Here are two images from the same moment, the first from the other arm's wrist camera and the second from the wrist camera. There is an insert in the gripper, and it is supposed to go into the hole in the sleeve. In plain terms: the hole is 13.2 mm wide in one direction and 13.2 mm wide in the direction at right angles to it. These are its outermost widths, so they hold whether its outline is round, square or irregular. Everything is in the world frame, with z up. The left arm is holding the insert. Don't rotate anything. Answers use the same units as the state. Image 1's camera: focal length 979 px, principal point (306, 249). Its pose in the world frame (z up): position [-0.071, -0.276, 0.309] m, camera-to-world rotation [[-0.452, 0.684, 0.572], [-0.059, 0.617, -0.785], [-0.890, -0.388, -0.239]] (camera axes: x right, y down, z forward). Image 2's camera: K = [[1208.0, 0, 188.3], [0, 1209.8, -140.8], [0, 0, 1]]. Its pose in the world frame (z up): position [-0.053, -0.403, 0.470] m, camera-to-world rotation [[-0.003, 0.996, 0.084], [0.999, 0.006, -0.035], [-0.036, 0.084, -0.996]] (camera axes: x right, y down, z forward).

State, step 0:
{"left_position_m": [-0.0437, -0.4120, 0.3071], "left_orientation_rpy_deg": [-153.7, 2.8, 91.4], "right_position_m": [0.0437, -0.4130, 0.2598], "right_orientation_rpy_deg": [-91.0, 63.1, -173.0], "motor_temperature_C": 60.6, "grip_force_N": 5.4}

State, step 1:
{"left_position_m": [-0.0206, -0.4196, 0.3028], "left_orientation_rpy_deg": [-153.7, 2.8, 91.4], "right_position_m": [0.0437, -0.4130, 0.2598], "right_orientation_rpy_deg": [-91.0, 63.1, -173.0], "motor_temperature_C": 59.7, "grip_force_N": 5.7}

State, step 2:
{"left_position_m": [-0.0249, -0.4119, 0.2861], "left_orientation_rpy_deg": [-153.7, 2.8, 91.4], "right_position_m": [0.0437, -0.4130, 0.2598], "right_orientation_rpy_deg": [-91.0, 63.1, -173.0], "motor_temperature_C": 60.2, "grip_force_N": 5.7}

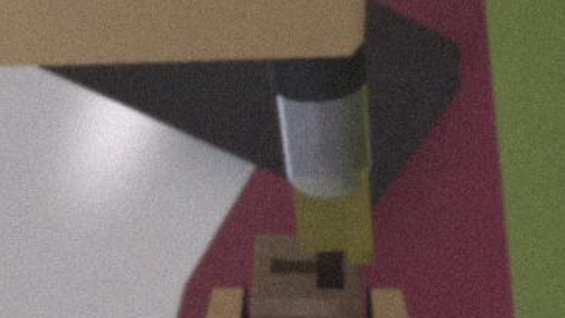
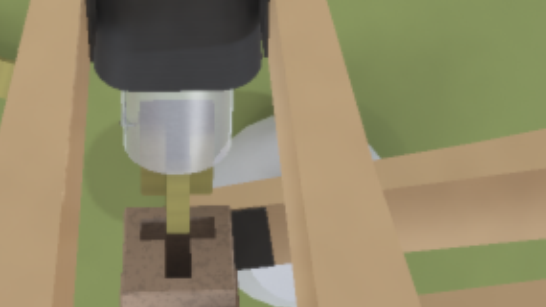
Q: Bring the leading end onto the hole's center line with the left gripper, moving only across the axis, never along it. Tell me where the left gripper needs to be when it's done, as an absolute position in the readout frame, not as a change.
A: [-0.0226, -0.4116, 0.2907]
